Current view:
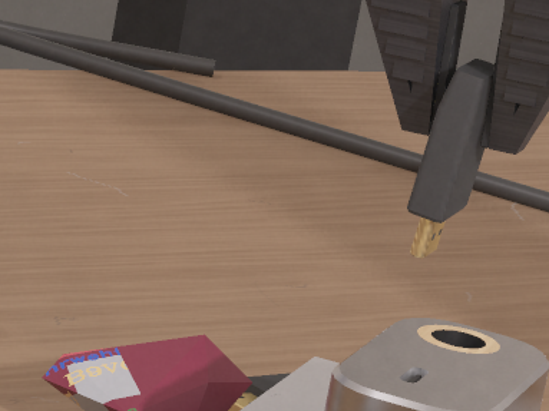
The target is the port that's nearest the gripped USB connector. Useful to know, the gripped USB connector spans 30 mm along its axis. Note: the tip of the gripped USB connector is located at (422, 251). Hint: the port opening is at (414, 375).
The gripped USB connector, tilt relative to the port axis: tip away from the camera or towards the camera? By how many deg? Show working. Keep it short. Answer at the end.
If it were straight, the gripped USB connector would be seen about 75° from end-on
It's seen about 74° from end-on
Its rear end leans 75 - 74 = 1° towards the camera, so its tip points away from the camera
Final answer: away, 1°
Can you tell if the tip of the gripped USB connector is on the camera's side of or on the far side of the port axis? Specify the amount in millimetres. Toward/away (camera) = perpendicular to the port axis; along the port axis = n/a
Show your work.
Tip at (422, 251), port at (414, 375)
Gap along the axis ≈ 19.6 mm
Pushed straight in, it lands at (397, 372)
Its miss has a component of 0.9 px towards the camera
Scale that way ≈ 1.92 px/mm
Offset = 0.9 / 1.92 = 0.5 mm
Final answer: camera's side, 0.5 mm
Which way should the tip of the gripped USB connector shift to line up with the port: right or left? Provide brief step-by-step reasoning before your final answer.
Tip at (422, 251), port at (414, 375)
Gap along the axis ≈ 19.6 mm
Pushed straight in, it lands at (397, 372)
Its miss has a component of 16.5 px left
Scale that way ≈ 6.53 px/mm
Offset = 16.5 / 6.53 = 2.5 mm
Final answer: right
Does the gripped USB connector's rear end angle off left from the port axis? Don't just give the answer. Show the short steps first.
Tip at (422, 251)
20 mm back along its center line: (461, 129)
If it were straight, that would be at (449, 125)
The difference has a component of 12.7 px right
At about 6.71 px/mm, that's 12.7 / 6.71 = 1.9 mm
Its rear end leans asin(1.9 / 20) = 5° that way, so its tip points left
Final answer: no
